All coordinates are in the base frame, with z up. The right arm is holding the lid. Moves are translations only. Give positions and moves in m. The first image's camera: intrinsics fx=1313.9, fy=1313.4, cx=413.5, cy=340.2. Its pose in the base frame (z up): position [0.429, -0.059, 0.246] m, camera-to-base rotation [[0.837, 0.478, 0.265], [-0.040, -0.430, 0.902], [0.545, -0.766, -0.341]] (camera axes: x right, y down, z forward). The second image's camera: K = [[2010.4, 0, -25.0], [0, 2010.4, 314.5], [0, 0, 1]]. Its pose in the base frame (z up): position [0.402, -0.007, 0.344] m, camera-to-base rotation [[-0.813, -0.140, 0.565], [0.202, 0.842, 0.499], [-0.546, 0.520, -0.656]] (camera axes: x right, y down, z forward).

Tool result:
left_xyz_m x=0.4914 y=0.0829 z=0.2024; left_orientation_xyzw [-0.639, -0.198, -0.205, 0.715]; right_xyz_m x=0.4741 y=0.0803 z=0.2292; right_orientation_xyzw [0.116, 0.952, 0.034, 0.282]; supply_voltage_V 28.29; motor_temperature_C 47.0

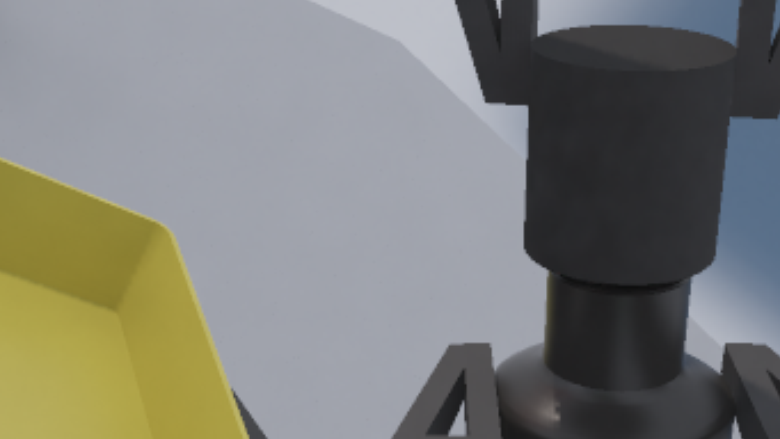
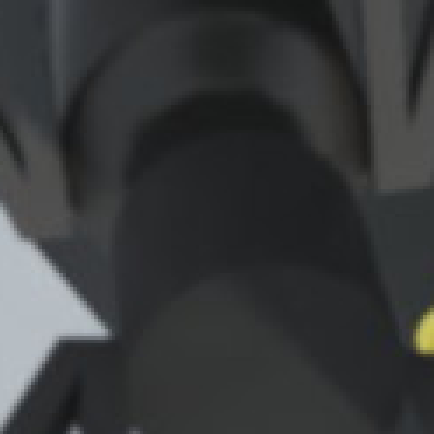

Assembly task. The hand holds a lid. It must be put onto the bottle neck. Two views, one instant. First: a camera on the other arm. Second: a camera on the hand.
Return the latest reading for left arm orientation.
[-0.639, -0.198, -0.205, 0.715]
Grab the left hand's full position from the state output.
x=0.4914 y=0.0829 z=0.2024
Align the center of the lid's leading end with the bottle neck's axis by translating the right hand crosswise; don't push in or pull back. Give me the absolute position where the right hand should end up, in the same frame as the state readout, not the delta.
x=0.4744 y=0.0807 z=0.2294
